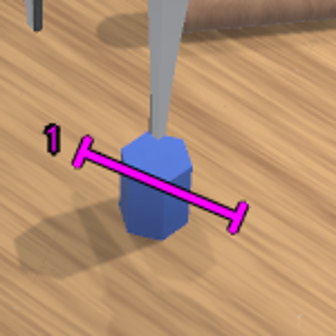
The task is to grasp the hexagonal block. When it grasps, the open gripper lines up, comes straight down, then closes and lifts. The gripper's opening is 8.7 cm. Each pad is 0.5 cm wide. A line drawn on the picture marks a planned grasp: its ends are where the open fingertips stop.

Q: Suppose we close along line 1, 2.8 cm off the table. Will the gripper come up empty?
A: No.
